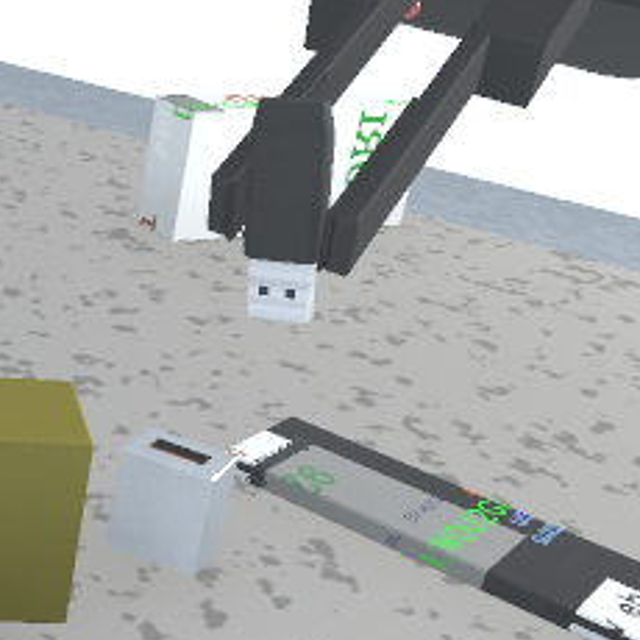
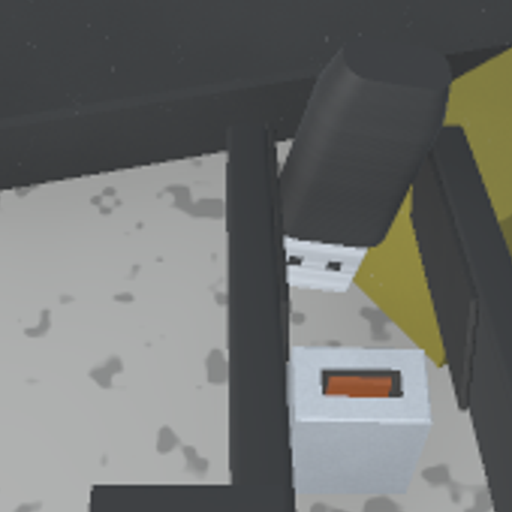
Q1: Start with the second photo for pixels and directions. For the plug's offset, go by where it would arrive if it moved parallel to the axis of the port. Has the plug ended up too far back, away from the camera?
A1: No

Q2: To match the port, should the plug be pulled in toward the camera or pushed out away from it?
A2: Pushed out

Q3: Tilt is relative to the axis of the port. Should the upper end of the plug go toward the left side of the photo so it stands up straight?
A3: Yes

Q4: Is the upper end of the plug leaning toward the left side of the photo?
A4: No

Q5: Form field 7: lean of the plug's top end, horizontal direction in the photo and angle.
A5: Right, 9°

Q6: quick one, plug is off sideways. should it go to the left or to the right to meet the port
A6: to the right
